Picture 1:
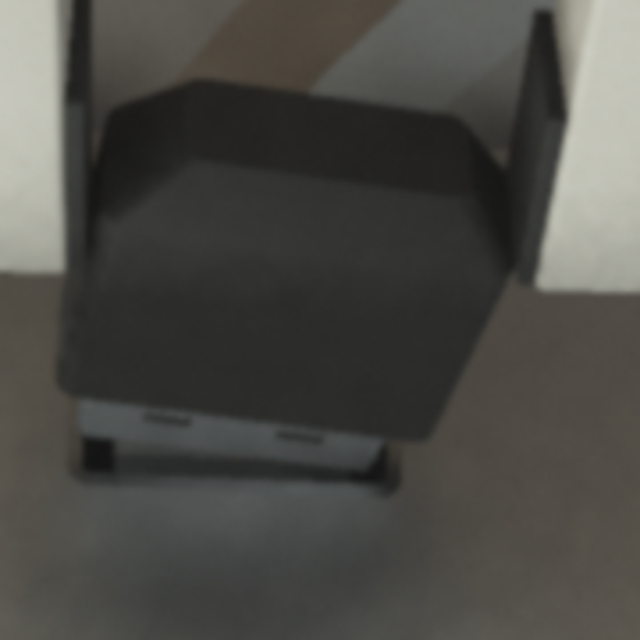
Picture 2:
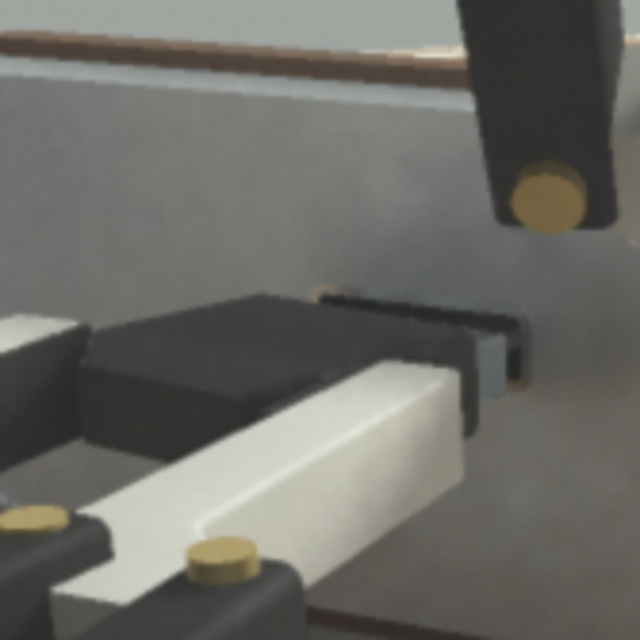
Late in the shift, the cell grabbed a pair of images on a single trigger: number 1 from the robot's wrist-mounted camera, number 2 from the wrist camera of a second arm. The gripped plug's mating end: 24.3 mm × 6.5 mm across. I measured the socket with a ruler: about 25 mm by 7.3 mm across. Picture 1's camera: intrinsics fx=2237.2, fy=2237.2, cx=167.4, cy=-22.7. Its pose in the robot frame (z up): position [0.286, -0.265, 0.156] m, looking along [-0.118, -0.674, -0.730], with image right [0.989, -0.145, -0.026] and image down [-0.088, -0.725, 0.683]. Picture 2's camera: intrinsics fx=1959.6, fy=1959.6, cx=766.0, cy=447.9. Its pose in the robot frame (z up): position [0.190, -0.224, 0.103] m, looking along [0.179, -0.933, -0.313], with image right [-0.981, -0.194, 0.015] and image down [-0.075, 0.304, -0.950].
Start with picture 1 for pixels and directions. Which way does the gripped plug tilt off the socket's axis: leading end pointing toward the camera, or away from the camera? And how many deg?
2 degrees away
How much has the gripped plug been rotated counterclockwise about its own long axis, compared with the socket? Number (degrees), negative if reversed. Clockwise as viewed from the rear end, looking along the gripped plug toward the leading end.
0
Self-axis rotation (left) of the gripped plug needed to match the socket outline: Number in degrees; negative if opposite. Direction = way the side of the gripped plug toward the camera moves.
0
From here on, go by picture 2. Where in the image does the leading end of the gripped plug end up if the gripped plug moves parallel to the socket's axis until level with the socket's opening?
(426, 344)
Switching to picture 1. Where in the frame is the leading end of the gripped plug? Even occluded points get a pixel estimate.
(224, 420)
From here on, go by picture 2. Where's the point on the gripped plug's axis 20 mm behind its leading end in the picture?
(284, 385)
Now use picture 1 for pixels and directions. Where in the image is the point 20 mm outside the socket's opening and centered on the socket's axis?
(249, 287)
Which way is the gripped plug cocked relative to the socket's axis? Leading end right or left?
Left
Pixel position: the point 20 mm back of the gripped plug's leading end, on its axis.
(277, 275)
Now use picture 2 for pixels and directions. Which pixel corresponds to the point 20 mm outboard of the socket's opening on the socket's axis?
(312, 384)
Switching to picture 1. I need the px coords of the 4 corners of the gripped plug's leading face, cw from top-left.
(80, 367), (367, 405), (370, 473), (75, 435)
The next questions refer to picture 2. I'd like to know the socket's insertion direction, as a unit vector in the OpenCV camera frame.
[0.37, -0.29, 0.88]
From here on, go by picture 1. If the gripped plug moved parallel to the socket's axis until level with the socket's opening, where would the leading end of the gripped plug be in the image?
(223, 434)
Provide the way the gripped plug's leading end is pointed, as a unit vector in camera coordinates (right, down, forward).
[-0.18, 0.69, 0.70]
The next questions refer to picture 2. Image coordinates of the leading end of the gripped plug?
(416, 348)
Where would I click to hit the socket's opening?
(418, 337)
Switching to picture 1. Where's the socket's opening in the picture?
(234, 442)
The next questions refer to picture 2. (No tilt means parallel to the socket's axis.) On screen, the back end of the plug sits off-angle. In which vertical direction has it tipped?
Up
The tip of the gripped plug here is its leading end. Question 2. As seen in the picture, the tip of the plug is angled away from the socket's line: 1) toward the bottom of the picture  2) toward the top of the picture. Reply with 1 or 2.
1
